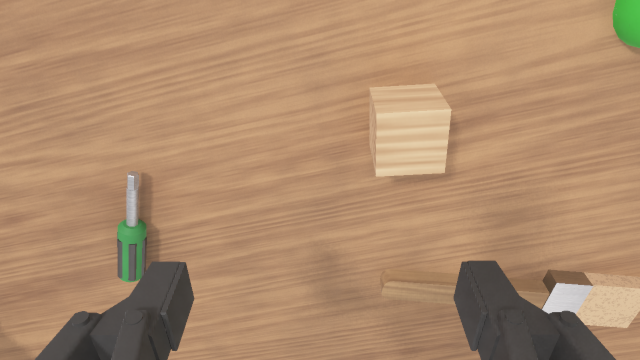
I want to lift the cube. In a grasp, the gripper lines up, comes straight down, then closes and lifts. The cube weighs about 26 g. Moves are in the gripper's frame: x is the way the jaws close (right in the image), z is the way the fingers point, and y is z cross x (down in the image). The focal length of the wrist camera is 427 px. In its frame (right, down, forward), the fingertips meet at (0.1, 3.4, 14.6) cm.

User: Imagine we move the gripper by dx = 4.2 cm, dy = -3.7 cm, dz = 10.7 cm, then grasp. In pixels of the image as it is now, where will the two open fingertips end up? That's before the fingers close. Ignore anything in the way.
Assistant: (315, 72) and (495, 71)

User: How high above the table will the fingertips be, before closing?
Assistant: 1.0 cm

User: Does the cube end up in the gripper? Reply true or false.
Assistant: false
